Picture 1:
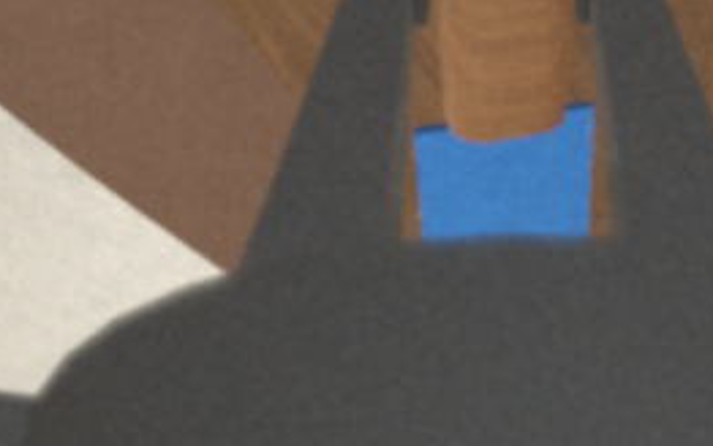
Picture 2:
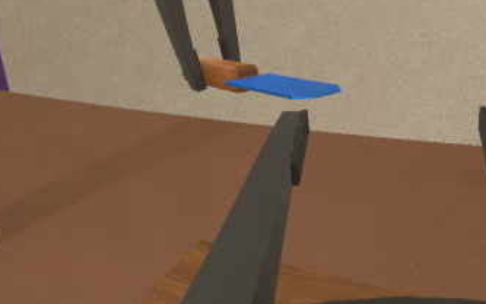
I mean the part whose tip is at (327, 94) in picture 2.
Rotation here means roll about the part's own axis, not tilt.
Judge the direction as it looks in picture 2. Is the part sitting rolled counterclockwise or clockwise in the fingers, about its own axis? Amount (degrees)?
11 deg clockwise
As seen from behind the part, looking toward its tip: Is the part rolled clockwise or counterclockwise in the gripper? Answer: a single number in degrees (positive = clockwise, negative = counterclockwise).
-11
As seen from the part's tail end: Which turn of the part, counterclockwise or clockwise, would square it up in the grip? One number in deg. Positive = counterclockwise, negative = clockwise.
-11
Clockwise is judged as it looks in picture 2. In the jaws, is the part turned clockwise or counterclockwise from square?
clockwise
